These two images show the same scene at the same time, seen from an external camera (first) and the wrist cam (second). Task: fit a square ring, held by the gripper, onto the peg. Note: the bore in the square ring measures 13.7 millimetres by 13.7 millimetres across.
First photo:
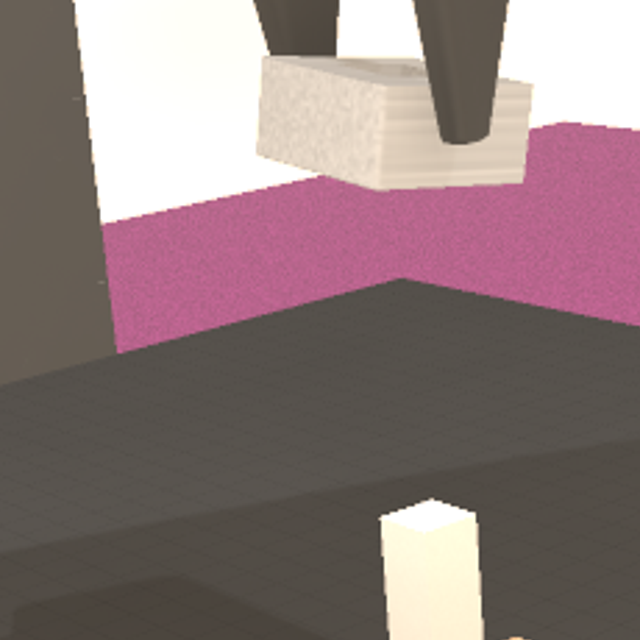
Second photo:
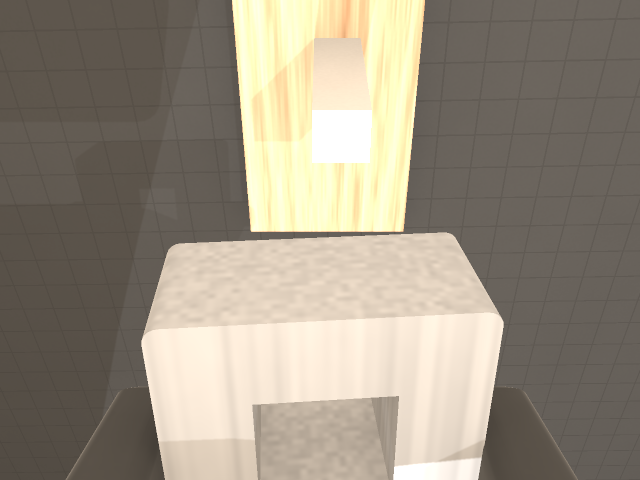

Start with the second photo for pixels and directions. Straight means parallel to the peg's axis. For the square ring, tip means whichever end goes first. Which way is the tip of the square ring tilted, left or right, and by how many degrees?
Left, 5 degrees
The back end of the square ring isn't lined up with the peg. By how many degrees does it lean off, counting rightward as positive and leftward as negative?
+5°
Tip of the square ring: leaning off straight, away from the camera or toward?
Away
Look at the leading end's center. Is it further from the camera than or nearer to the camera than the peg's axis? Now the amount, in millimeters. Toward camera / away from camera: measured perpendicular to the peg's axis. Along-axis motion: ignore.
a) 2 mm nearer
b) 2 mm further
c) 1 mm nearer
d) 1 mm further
c
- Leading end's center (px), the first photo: (389, 168)
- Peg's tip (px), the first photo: (428, 515)
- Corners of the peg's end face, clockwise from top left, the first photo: (380, 517), (431, 499), (476, 514), (424, 532)
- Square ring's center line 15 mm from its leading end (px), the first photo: (397, 74)
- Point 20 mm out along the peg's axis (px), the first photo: (420, 403)
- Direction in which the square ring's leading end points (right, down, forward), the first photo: [-0.09, 0.93, 0.34]
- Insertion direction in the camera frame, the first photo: [0.06, 0.93, 0.37]
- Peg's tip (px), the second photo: (341, 137)
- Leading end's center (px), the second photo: (315, 353)
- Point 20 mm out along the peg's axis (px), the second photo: (344, 190)
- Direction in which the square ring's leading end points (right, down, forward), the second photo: [-0.08, -0.46, 0.88]
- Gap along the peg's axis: 58 mm
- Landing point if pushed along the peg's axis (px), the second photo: (317, 135)
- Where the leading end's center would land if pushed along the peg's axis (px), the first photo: (412, 509)
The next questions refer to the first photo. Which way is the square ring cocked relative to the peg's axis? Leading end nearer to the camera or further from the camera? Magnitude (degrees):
Nearer, 1°
